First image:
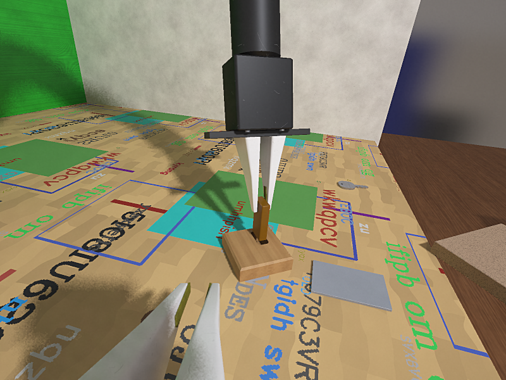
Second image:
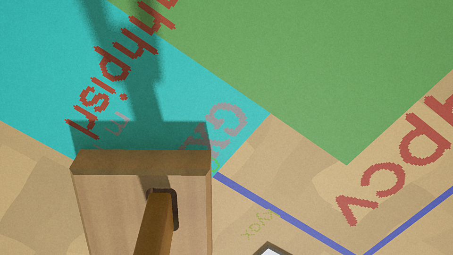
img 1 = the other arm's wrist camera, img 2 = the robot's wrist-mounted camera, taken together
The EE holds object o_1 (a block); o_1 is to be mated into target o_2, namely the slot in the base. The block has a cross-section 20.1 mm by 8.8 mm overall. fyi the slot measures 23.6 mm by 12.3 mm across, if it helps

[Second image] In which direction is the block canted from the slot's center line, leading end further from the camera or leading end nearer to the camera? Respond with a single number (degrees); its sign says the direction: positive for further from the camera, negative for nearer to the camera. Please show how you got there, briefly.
If it were straight, the block would be seen about 43° from end-on
It's seen about 43° from end-on
Its tail end leans 43 - 43 = 0°
=> 0
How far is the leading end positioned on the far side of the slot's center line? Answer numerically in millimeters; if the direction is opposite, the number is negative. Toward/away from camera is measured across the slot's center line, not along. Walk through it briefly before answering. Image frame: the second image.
The second image: leading end at [161, 211], slot at [162, 210]
The first image: leading end at [259, 235], slot at [259, 237]
Let g be the gap along the axis, d the offset away from the second image's camera, and s the offset to the right in the second image
s ≈ -0.4 mm
In the second image it looks 0.4 mm out along the axis: 0.68 g + 0.74 d = 0.4
In the first image it looks 2.4 mm out along the axis: 0.8 g - 0.58 d + 0.14 s = 2.4
Solving: g = 2.1 mm, d = -1.4 mm
=> -1.4
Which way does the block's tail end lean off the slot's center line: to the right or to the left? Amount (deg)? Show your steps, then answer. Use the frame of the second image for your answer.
Leading end at [161, 211]
20 mm back along its center line: [153, 249]
If it were straight, that would be at [153, 249]
The difference has a component of 0.1 px to the left
At about 2.8 px/mm, that's 0.1 / 2.8 = 0.0 mm
Its tail end leans asin(0.0 / 20) = 0° that way
=> 0°
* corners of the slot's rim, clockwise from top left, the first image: [250, 232], [260, 230], [269, 243], [258, 245]
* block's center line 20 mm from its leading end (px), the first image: [260, 219]
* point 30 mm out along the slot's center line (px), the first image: [262, 213]
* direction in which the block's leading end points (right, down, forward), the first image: [-0.07, 0.89, 0.45]
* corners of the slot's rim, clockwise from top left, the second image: [145, 187], [176, 187], [179, 231], [150, 231]
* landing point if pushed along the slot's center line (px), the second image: [162, 207]
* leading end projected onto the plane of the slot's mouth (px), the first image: [259, 236]
